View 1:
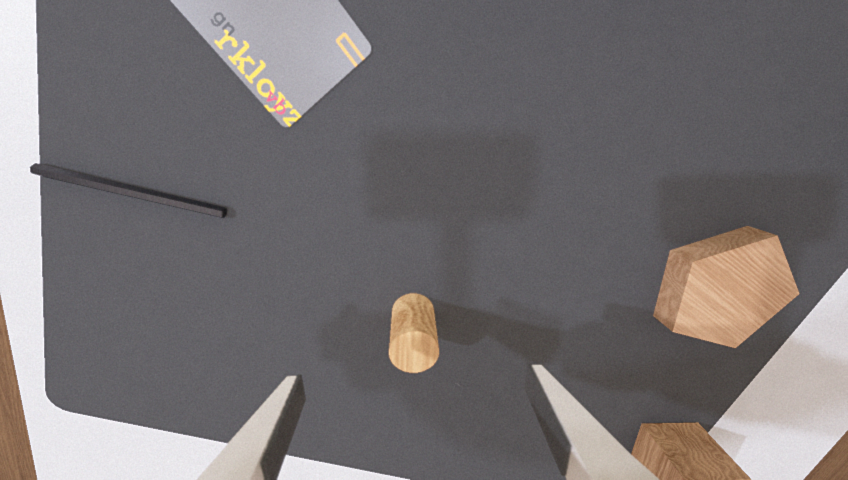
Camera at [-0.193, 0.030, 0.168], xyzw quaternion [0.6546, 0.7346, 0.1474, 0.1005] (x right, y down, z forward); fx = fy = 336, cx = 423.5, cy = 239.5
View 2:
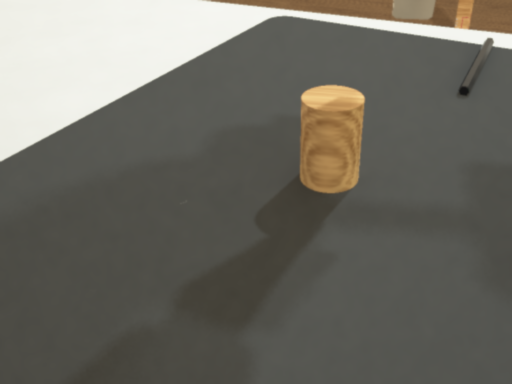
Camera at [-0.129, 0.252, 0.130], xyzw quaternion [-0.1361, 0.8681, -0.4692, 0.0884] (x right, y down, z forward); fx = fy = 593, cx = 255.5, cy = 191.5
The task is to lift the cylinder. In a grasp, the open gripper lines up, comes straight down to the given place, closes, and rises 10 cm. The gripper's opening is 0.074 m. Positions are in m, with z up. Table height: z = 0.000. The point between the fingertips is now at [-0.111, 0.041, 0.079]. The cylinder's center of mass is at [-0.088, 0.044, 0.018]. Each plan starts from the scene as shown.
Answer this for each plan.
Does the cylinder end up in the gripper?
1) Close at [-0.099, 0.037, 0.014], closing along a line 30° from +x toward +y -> Yes
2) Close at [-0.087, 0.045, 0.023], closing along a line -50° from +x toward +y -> Yes
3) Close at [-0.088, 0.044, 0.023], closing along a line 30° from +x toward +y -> Yes
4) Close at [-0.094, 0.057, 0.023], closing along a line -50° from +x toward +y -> Yes
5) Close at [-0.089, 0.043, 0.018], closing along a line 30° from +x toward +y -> Yes
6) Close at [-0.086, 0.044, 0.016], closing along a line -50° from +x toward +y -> Yes
